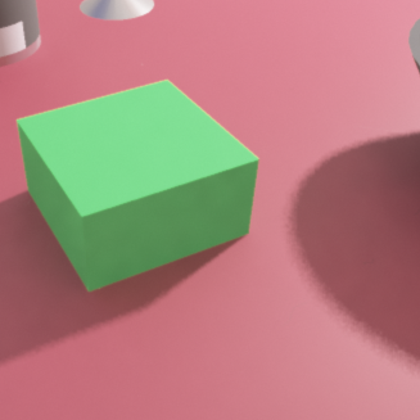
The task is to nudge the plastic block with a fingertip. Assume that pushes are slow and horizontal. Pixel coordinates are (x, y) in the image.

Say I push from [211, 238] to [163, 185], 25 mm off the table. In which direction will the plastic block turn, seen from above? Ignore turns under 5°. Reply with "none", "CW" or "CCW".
none
